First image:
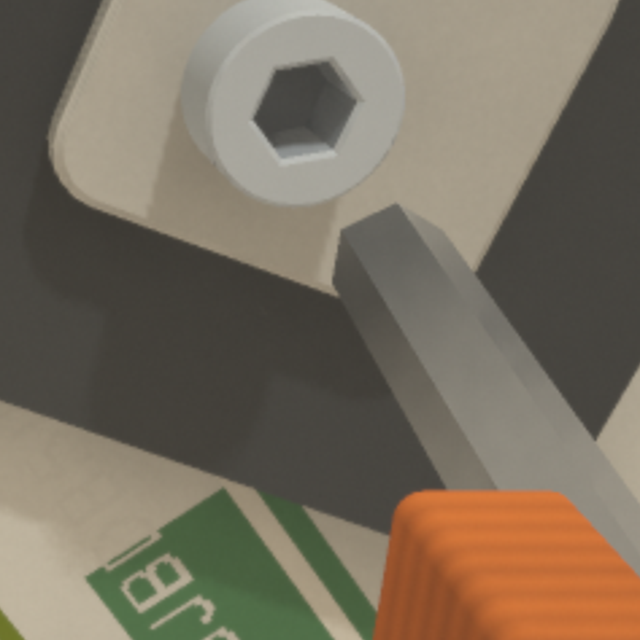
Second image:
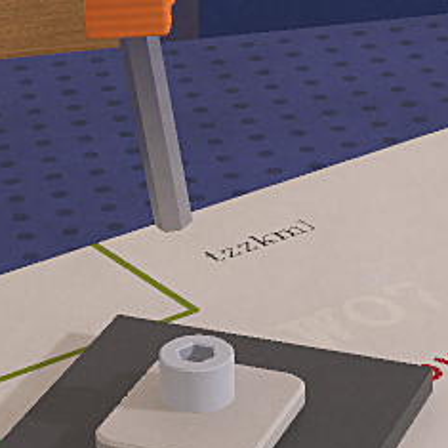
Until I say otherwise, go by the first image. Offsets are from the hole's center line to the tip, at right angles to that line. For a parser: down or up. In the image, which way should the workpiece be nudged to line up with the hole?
up

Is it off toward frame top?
No

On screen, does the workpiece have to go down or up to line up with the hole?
Up

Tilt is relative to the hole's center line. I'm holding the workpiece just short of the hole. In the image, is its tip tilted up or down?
Up

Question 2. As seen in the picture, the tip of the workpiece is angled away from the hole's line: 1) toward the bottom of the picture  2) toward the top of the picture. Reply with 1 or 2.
2

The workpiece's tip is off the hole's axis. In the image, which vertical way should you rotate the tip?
Down

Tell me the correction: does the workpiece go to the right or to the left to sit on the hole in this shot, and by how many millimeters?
To the right, 1.7 millimeters

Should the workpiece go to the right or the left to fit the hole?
It should go to the right.

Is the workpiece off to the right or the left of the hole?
It's off to the left.

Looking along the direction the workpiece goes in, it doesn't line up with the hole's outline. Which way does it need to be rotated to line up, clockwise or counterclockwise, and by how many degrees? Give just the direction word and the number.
clockwise 20

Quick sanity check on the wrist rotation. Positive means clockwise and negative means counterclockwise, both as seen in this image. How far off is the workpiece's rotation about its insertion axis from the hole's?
-20°

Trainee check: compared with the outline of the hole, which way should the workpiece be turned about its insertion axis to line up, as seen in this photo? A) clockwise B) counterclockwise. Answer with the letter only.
A
